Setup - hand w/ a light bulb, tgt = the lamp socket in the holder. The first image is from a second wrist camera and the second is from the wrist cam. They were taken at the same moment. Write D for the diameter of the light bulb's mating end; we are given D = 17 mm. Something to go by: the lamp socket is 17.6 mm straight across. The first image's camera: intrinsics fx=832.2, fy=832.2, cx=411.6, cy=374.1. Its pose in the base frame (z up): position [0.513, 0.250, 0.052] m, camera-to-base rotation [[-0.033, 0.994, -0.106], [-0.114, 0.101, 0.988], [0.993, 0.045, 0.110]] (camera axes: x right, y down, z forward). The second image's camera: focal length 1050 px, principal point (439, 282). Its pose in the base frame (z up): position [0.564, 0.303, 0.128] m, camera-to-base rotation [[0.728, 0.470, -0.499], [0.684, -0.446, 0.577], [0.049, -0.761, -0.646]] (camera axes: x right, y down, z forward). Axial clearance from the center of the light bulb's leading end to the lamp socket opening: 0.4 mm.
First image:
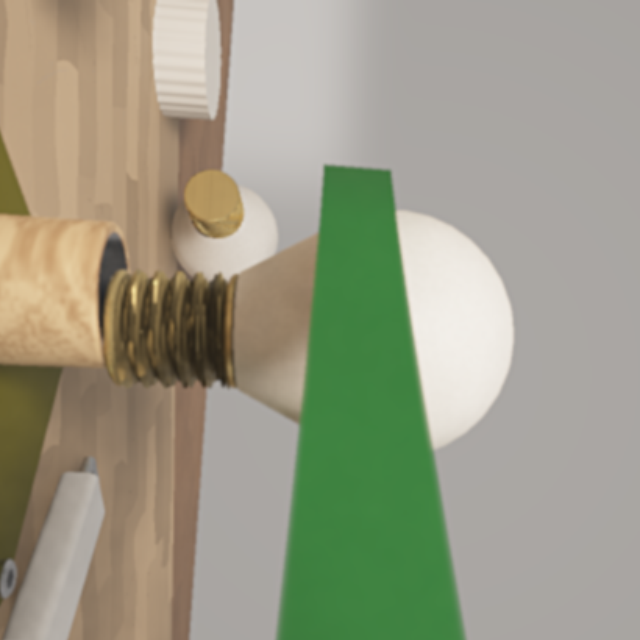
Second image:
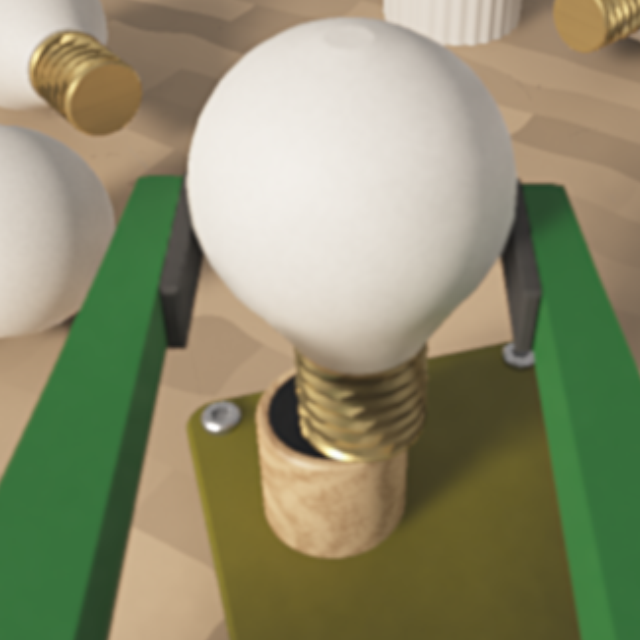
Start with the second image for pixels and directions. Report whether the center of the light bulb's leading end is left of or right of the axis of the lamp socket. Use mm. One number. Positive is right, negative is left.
4
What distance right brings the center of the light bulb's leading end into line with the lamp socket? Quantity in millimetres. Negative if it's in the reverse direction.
-4
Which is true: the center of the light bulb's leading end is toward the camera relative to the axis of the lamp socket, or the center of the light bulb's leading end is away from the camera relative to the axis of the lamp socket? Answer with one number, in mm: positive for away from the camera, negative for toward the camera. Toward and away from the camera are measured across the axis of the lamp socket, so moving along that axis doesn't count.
-2
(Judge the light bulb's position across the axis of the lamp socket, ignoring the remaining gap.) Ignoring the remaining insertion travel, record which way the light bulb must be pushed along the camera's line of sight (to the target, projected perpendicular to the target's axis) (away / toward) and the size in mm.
Away, 2 mm
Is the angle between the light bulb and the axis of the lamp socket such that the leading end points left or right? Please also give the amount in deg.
right, 2 degrees
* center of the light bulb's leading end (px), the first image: (117, 328)
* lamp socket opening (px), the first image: (114, 295)
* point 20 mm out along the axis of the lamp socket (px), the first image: (260, 303)
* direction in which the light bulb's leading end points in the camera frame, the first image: [-1.00, -0.02, -0.09]
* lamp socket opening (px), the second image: (333, 409)
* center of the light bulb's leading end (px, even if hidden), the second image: (364, 418)
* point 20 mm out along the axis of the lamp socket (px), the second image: (330, 298)
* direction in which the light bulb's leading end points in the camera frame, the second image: [-0.02, 0.76, 0.65]
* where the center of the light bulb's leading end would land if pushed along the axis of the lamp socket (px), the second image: (364, 420)
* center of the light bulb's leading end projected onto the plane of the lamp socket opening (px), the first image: (115, 328)
